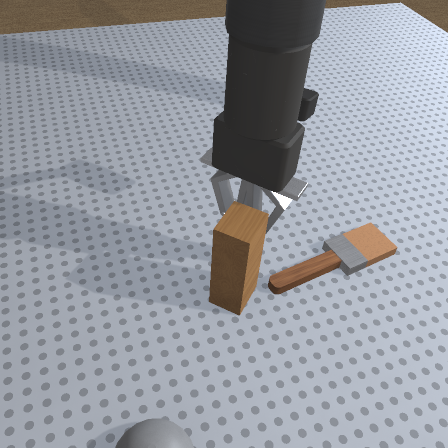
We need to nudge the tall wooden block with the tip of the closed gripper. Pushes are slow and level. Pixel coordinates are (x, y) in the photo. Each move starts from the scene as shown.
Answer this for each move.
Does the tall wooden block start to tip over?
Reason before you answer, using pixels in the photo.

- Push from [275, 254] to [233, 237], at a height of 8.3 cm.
Center of mass: [237, 260]
The push is 8.3 cm up, and the edge of the base is 1.7 cm past the center of mass.
Tipping takes table friction over about 0.2, and most tables have more.
Answer: Yes.

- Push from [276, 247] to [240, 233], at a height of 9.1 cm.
Center of mass: [237, 260]
The push is 9.1 cm up, and the edge of the base is 1.7 cm past the center of mass.
Tipping takes table friction over about 0.2, and most tables have more.
Answer: Yes.
